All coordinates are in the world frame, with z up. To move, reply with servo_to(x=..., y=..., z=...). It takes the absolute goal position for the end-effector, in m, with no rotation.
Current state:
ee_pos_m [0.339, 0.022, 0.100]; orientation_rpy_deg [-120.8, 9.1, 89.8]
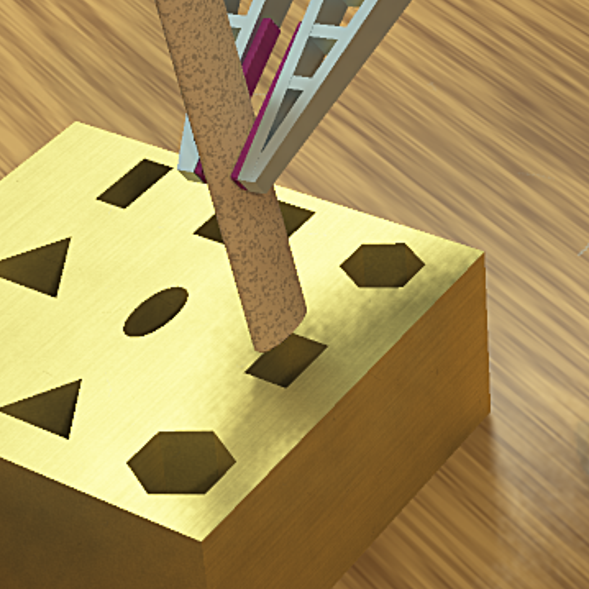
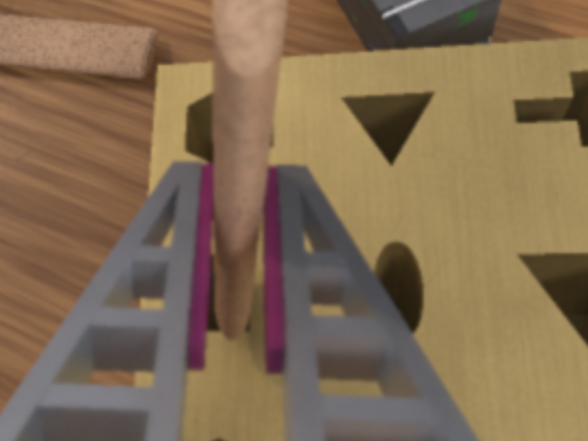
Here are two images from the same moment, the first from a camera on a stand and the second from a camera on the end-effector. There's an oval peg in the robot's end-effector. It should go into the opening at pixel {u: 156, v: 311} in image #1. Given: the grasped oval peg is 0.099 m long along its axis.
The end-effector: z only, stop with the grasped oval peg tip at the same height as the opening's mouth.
servo_to(x=0.339, y=0.022, z=0.095)
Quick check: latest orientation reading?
[-120.8, 9.1, 89.8]
